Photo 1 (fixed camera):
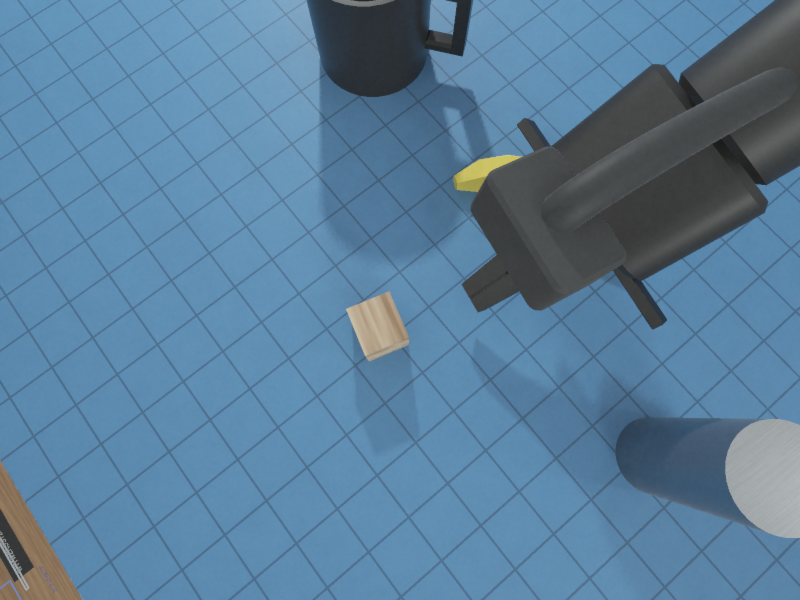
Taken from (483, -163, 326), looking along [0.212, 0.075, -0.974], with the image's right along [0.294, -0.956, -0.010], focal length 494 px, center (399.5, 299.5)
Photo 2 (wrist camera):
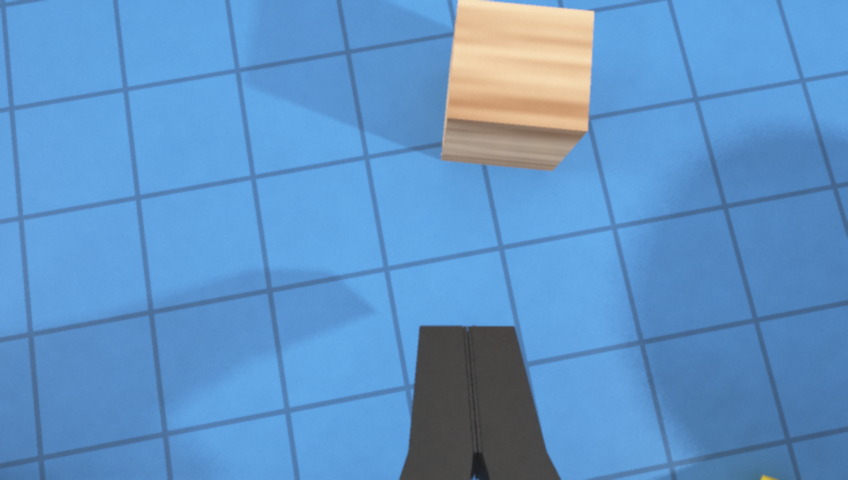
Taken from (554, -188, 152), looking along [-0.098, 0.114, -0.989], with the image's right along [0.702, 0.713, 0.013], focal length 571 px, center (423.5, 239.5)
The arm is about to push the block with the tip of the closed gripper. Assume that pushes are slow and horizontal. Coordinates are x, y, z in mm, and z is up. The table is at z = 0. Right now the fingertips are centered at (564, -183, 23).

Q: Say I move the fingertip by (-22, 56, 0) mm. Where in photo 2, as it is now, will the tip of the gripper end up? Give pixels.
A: (566, 107)

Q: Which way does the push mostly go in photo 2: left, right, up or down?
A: up

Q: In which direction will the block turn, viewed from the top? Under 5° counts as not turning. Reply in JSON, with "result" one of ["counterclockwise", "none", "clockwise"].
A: {"result": "counterclockwise"}

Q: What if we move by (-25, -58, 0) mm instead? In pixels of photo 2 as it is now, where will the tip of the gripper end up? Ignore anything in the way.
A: (194, 448)

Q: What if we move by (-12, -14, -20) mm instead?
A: (387, 346)
